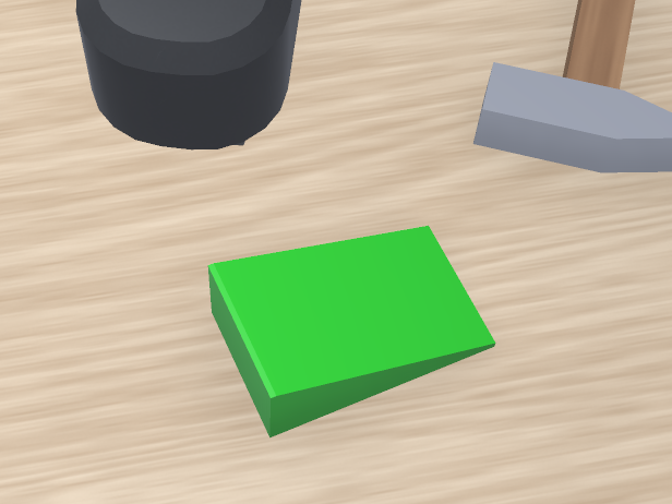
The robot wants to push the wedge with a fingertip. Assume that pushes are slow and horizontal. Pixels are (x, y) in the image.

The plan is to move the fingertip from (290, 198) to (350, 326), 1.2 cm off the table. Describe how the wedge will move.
It slides, and turns clockwise by about 25° (seen from above).
